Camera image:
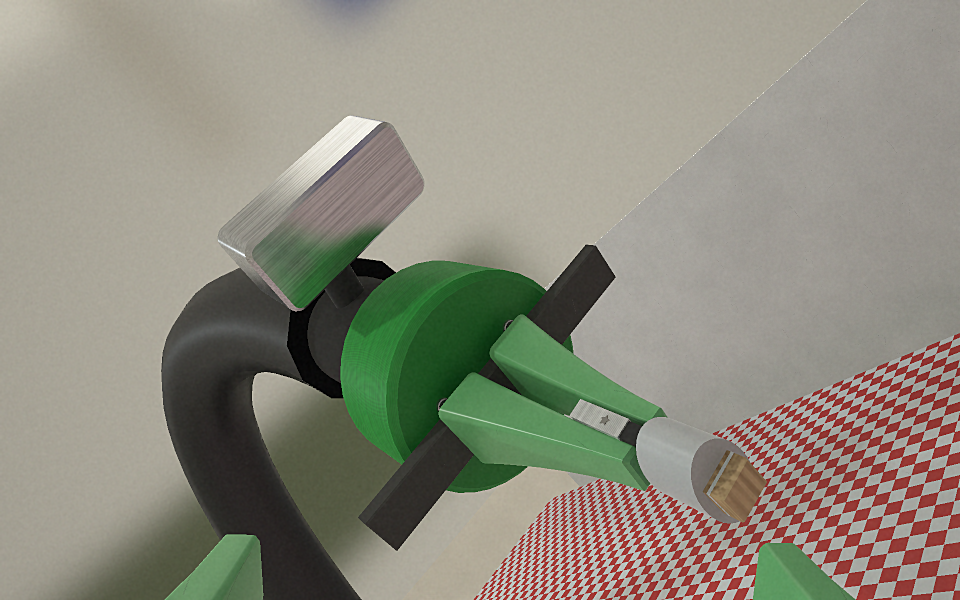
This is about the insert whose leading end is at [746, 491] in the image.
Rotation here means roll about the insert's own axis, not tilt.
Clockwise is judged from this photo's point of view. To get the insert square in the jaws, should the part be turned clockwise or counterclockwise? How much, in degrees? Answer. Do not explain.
7° clockwise

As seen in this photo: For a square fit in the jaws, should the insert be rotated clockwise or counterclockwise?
clockwise

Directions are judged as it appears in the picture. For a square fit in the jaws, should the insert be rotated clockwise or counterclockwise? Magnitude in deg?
7° clockwise
